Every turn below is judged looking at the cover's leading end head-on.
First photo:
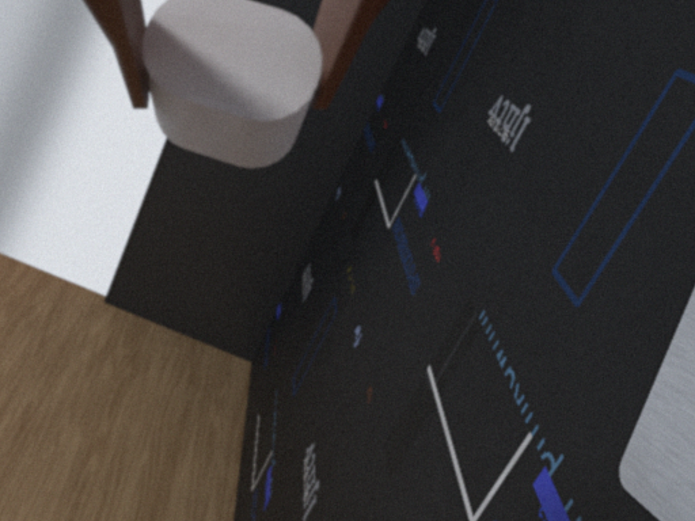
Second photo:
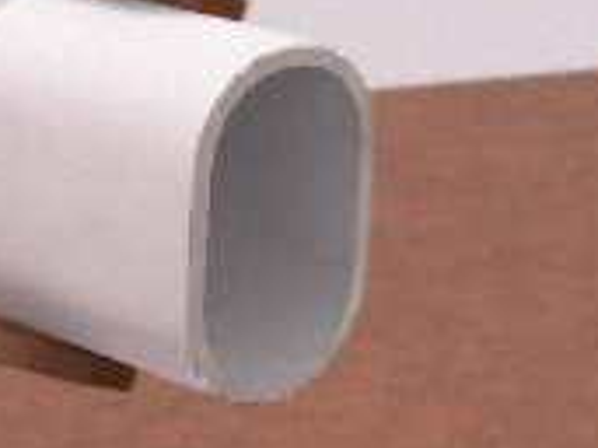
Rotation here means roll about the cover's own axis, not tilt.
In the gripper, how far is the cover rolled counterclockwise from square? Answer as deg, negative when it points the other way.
19

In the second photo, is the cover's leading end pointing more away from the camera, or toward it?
toward
